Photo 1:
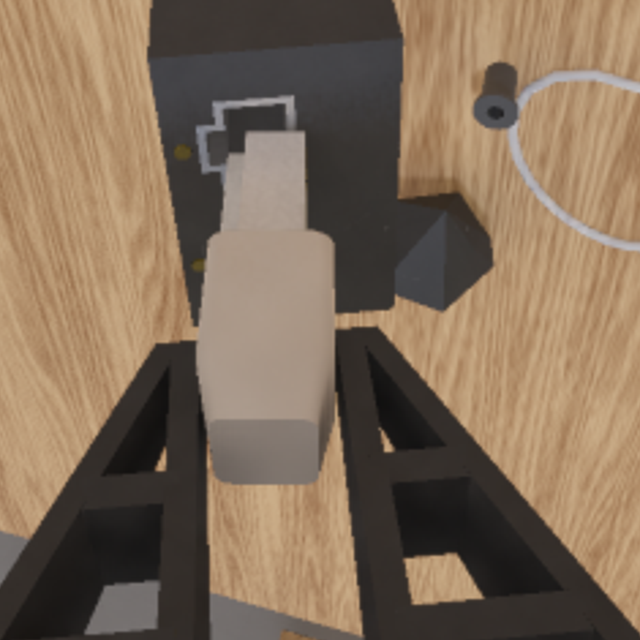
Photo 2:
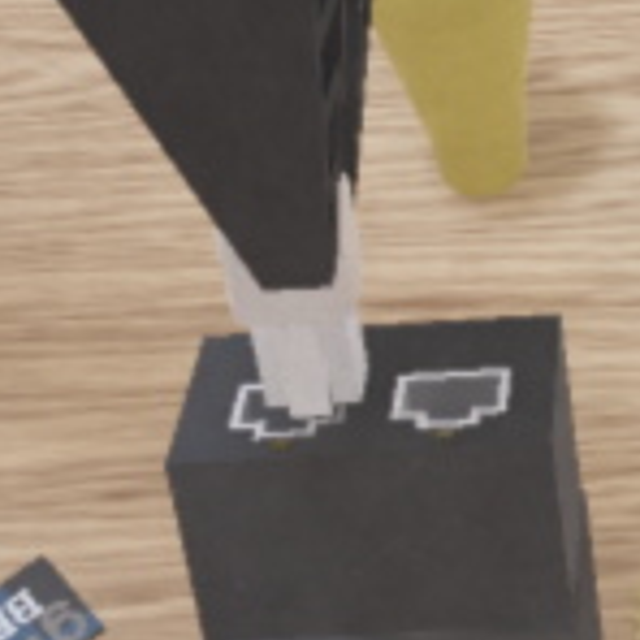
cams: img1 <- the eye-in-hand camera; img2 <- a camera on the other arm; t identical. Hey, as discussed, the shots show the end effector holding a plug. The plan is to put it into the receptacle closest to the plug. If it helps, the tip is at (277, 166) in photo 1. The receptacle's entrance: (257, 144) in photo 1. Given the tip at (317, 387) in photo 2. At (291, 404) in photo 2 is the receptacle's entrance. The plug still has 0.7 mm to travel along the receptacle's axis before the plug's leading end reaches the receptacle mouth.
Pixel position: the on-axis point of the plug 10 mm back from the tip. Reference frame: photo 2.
(305, 326)
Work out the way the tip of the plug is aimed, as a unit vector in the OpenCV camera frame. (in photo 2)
[0.05, 0.83, 0.56]
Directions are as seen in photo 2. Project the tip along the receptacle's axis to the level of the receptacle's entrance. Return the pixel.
(318, 392)
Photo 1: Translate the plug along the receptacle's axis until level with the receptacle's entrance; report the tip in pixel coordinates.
(277, 162)
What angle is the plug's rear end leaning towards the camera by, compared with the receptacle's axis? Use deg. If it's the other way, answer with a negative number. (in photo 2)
+6
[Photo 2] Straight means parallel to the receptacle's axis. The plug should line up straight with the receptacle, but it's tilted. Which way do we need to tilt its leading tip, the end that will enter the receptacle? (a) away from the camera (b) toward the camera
b
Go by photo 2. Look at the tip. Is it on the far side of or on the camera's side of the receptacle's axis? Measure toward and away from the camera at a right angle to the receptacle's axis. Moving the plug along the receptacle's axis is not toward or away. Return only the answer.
far side
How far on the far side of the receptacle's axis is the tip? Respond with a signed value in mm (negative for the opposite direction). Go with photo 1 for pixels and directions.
+3.1
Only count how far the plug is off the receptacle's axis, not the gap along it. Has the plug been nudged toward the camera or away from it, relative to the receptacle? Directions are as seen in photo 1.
Away from it
